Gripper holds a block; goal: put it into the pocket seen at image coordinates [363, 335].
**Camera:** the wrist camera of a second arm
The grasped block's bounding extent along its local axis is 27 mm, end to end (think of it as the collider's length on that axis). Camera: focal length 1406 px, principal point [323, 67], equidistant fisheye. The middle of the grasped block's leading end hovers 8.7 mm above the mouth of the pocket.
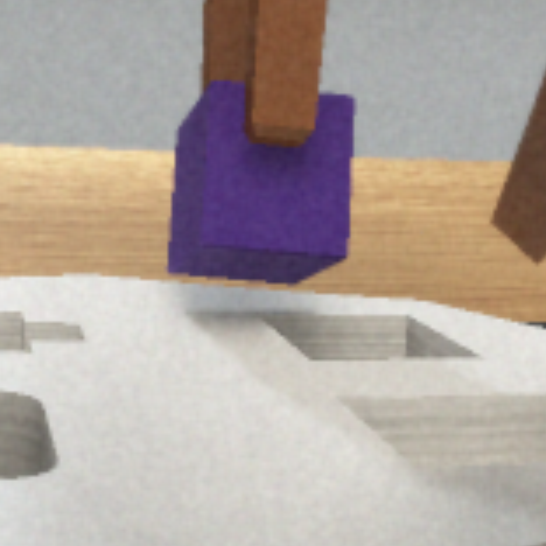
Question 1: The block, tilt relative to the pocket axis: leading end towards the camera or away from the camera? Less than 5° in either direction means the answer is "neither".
Towards

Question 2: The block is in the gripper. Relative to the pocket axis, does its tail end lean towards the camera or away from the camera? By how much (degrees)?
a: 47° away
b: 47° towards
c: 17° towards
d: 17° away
d

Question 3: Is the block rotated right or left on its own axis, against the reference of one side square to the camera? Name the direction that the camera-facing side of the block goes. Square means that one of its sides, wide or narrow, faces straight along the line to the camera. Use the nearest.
Right

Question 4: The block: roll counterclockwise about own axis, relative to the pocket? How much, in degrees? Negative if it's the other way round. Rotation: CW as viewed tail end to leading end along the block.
-1

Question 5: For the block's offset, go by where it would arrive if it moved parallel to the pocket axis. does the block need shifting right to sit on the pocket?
yes

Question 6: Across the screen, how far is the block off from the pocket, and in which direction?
19.0 mm to the left

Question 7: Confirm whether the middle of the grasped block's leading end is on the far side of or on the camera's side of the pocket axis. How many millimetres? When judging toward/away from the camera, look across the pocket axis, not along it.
Hard to tell from this view: somewhere between 8.0 mm to the far side and 21.0 mm to the far side. A closer look or another angle would help.

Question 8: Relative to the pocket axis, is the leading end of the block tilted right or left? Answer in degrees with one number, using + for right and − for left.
0
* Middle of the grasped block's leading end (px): [252, 267]
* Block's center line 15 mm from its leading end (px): [257, 181]
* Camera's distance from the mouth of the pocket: 23.0 cm
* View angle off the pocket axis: 79°
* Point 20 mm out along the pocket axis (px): [370, 213]
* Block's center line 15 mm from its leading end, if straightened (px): [256, 179]
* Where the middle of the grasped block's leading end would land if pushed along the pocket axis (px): [249, 318]
